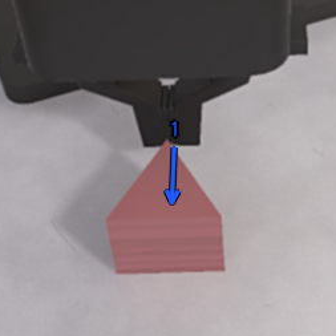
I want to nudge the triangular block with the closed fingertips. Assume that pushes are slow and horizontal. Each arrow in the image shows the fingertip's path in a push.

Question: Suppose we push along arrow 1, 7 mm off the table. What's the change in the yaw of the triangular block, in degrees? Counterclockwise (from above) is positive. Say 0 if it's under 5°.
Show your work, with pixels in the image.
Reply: The push goes from (174, 148) to (172, 202).
In the image, it goes mostly down.
The center of mass is at (168, 219). Projected to the push's height, it's at (170, 232).
The push's line passes through the center of mass.
Pushing down, through the center of mass, slides it with almost no turn.
Answer: 0
